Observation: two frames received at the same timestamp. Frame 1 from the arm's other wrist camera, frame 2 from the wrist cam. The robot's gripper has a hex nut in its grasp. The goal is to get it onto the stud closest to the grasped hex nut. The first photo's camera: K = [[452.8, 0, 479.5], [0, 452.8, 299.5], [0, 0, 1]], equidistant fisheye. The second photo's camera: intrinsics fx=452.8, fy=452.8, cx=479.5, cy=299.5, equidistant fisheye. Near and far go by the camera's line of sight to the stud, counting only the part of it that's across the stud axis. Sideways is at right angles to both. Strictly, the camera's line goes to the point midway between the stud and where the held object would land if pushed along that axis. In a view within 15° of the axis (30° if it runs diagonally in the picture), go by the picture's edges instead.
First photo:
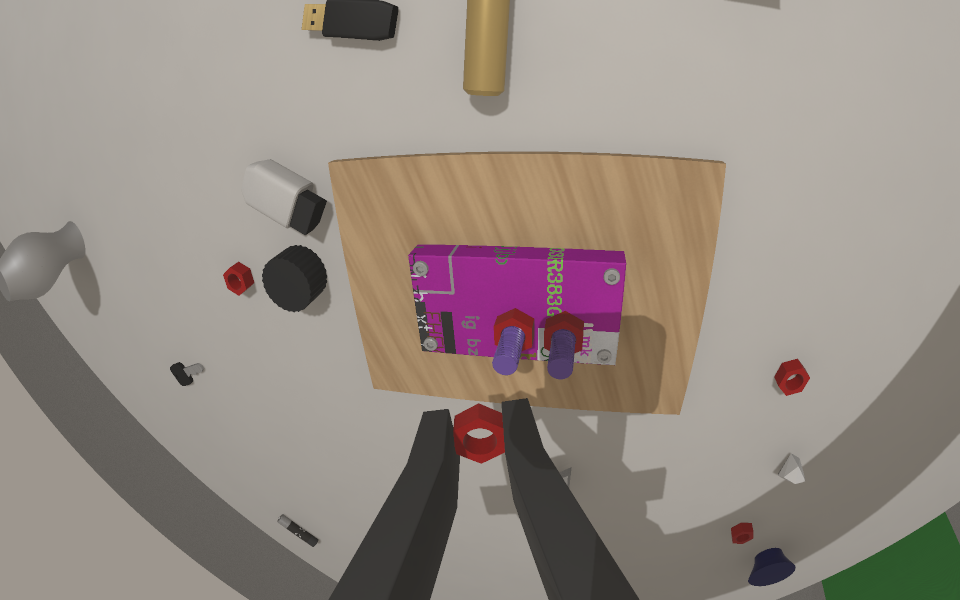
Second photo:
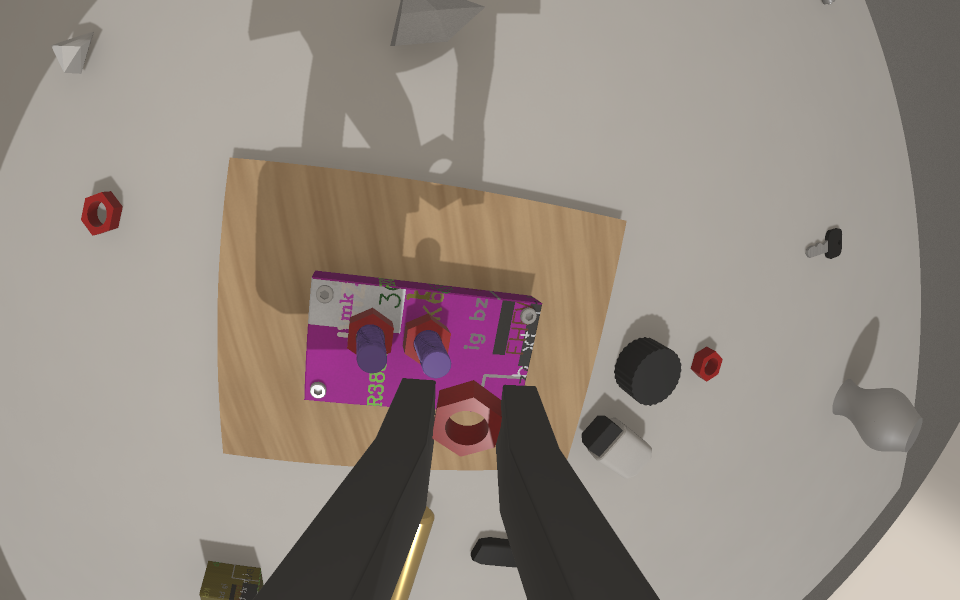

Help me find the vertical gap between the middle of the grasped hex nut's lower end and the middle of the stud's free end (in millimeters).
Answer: 32 mm
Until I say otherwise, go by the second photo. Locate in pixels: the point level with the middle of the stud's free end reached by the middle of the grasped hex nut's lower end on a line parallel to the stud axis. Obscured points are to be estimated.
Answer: (444, 362)
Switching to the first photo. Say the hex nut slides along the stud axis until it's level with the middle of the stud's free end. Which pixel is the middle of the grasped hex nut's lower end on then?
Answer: (498, 367)
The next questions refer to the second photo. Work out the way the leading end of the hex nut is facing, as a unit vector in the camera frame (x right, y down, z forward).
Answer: [-0.01, -0.35, 0.94]
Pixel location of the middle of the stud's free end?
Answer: (436, 365)
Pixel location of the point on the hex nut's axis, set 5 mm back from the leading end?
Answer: (467, 420)
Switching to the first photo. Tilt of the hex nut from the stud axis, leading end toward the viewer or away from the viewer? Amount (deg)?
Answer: away, 10.7°
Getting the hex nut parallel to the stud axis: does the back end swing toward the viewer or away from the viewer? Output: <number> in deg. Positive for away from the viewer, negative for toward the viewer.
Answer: +10.7
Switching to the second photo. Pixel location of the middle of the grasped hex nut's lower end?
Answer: (467, 409)
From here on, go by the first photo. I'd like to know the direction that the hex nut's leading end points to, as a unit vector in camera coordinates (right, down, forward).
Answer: [0.00, -0.36, 0.93]
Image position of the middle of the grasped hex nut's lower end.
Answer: (480, 425)
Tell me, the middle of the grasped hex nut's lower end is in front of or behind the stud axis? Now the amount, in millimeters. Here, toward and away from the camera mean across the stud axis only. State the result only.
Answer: behind, 2 mm
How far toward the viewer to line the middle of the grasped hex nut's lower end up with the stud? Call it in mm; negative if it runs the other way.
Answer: +2
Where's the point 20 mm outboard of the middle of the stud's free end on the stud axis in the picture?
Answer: (494, 400)
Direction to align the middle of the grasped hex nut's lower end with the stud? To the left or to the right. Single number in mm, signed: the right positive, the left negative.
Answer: +2
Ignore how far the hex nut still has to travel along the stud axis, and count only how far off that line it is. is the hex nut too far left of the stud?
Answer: yes
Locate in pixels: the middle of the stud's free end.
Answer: (504, 365)
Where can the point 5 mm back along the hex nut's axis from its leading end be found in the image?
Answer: (480, 435)
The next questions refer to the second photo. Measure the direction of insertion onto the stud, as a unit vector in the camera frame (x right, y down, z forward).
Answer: [-0.25, -0.25, 0.93]
